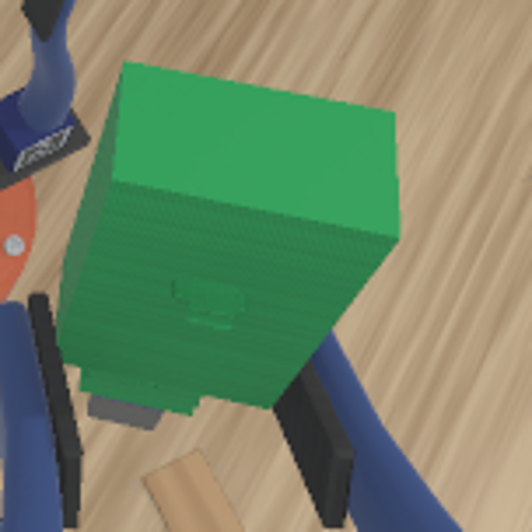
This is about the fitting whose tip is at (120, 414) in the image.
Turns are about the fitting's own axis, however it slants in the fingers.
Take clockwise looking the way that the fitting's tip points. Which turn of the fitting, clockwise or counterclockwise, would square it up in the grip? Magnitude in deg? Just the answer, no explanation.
Counterclockwise, 13°
